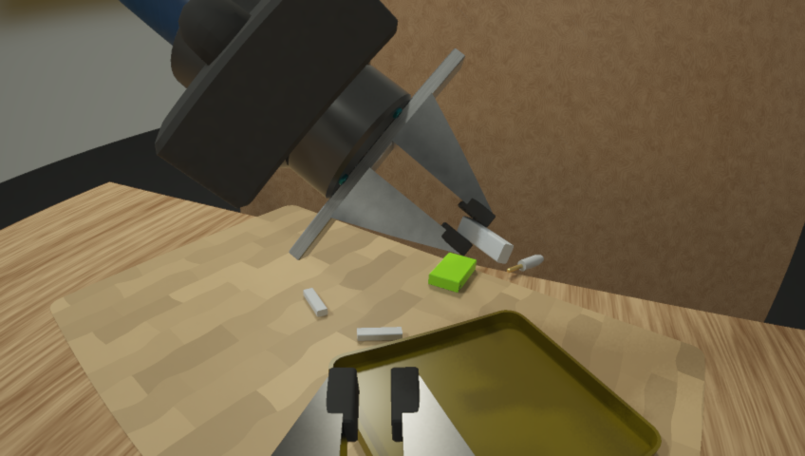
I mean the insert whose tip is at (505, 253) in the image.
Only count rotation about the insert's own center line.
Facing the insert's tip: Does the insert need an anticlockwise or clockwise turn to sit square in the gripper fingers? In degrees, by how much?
Clockwise, 21°
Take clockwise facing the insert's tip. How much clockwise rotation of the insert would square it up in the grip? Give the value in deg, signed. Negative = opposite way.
21
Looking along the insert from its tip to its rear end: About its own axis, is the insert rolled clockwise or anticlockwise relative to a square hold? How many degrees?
Anticlockwise, 21°
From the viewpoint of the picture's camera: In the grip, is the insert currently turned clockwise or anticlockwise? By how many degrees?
Anticlockwise, 21°
